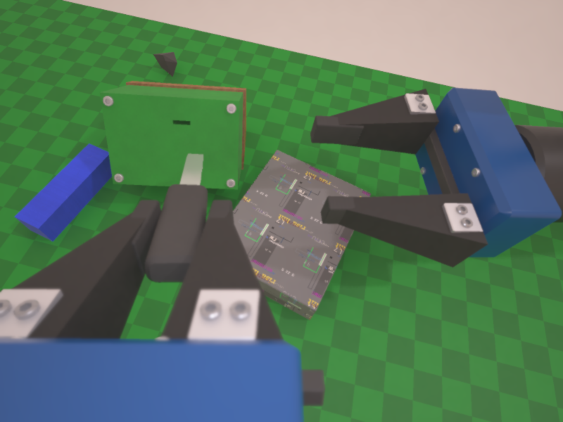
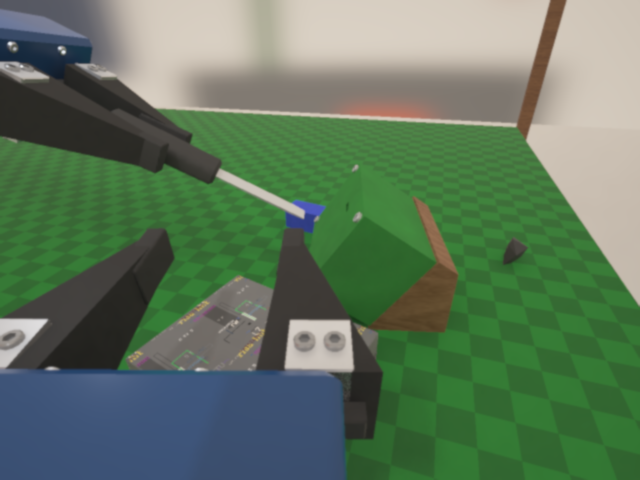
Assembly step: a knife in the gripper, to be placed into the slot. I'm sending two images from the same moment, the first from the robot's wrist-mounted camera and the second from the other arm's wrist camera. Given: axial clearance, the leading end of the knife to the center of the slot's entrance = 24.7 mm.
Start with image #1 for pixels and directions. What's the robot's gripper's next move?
Tilt the knife's rear end 6° left and 4° up in the image, pivoting on its leading end. Move the knife 12.9 mm left and 17.4 mm up in the image. Then guide it straight in.
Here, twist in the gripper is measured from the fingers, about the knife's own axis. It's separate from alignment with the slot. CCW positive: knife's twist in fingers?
-7°
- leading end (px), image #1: (195, 154)
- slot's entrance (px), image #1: (181, 122)
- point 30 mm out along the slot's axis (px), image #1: (171, 131)
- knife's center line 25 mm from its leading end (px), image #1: (193, 167)
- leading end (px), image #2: (304, 214)
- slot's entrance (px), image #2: (347, 207)
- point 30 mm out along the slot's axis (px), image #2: (312, 184)
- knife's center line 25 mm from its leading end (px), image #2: (271, 199)
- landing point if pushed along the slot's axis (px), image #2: (333, 233)
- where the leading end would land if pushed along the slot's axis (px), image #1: (201, 145)
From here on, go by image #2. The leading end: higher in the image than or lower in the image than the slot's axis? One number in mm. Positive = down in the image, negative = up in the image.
+20.8
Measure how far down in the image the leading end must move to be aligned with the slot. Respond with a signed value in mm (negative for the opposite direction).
-20.8
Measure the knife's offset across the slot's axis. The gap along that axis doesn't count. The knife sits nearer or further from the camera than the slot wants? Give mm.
Nearer, 6.2 mm.
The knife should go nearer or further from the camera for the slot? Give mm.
Further, 6.2 mm.
